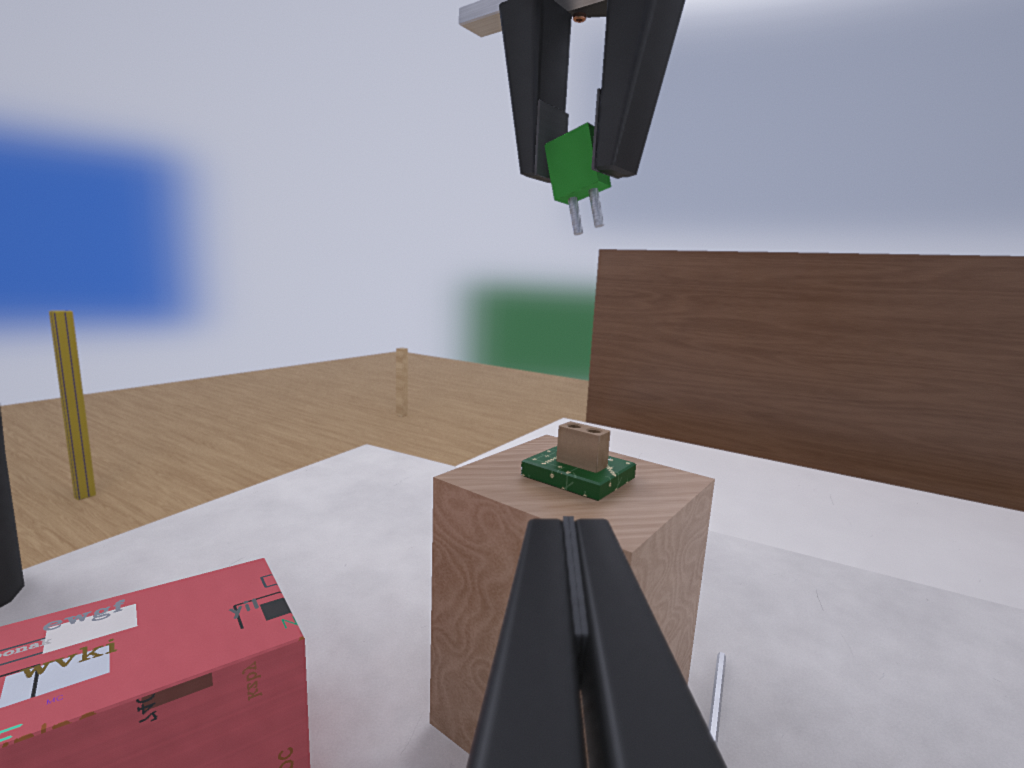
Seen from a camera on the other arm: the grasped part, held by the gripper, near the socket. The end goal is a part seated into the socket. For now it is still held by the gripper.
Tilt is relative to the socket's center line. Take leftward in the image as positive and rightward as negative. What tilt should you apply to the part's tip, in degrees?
14°
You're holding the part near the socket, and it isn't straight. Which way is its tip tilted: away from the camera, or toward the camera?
toward
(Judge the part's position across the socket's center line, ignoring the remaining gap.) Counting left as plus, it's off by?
3.4 mm
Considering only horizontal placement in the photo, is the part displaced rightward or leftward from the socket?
It's displaced leftward.
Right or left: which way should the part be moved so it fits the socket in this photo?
right
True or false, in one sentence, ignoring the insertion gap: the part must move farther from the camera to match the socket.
False, it must not move farther from the camera.
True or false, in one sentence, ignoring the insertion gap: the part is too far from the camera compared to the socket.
True, it is too far from the camera.
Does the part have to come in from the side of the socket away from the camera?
Yes
